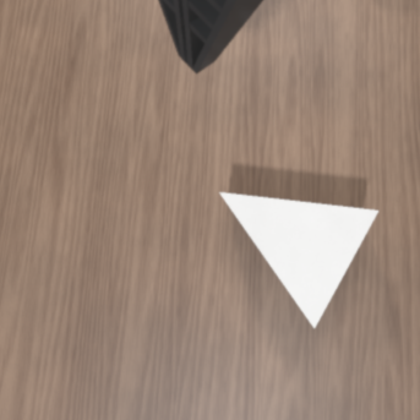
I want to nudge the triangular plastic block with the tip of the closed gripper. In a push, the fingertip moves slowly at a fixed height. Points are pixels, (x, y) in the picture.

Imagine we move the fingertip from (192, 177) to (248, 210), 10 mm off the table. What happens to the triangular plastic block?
It slides along with almost no turn.
